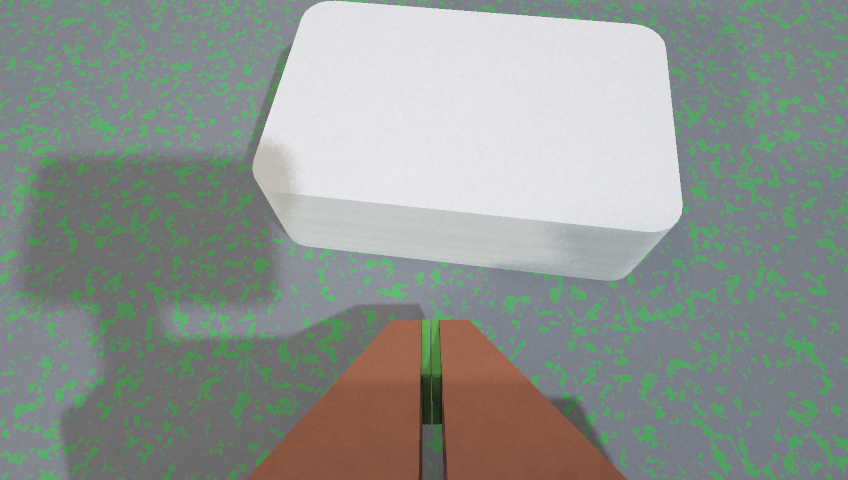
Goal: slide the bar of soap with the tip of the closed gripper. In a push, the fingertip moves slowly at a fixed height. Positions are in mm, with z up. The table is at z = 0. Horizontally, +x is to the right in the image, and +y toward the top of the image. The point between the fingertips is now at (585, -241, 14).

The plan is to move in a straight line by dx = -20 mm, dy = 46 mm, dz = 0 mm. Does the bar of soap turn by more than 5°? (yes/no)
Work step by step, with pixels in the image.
The push goes from (430, 342) to (348, 159).
In the image, it goes mostly up.
The center of mass is at (467, 136).
The push's line passes left of the center of mass.
Pushing up, left of the center of mass, turns it clockwise.
Answer: yes

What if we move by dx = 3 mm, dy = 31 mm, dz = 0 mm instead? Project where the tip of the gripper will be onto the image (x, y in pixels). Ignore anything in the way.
(443, 209)

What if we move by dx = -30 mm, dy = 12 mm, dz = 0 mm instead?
(291, 287)

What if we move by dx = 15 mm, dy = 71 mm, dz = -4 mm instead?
(485, 90)

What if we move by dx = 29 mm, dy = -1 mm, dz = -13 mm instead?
(557, 362)

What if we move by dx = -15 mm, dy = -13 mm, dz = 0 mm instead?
(352, 410)
